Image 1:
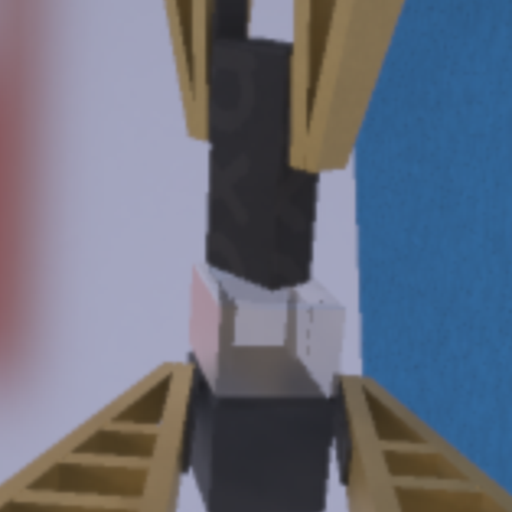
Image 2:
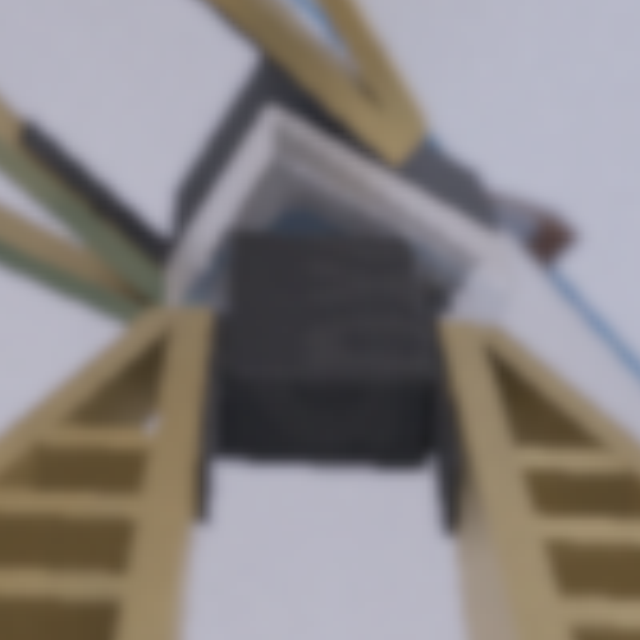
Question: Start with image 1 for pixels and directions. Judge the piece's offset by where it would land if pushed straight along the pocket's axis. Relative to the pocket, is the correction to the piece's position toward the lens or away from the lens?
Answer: Away from the lens

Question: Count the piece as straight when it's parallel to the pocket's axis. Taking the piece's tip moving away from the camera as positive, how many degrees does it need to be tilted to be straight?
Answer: -3°

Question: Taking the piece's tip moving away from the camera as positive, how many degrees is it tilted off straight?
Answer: 3°

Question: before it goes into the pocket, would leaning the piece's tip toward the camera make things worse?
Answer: no

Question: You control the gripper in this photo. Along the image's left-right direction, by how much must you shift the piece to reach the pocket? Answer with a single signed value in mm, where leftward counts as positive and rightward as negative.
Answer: -1.2 mm

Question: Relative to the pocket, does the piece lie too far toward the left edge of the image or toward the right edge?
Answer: It lies too far toward the left edge.

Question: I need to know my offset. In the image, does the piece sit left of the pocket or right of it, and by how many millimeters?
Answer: Left of it, 1.2 mm
